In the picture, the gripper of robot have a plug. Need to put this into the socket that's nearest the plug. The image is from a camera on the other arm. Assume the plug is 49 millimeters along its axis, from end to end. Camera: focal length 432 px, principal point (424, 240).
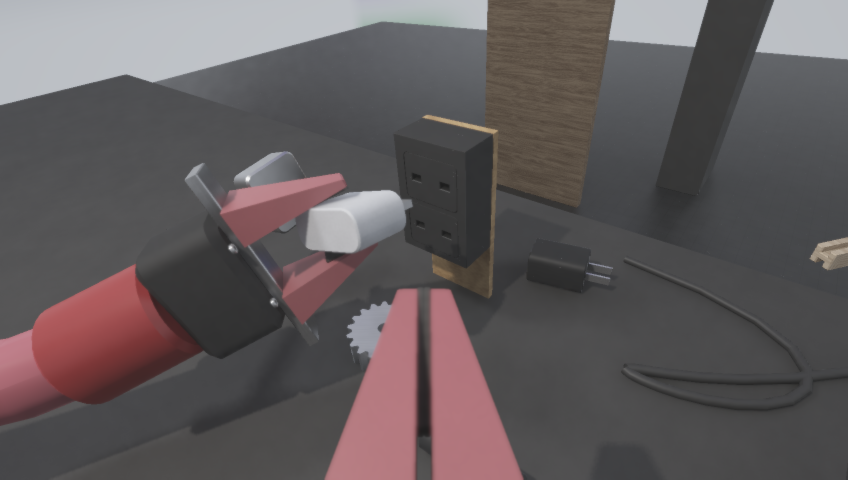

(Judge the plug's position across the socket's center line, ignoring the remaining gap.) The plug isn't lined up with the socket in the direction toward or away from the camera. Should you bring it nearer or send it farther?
Farther
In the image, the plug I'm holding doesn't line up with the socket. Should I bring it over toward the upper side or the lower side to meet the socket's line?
lower
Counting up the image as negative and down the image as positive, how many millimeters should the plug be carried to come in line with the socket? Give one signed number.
+1.8 mm
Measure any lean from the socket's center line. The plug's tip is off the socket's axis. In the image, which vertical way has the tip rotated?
Down
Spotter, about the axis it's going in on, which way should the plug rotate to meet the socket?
Clockwise
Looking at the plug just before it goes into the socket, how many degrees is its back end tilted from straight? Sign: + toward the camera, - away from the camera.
+9°
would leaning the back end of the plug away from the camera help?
yes
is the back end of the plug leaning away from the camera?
no
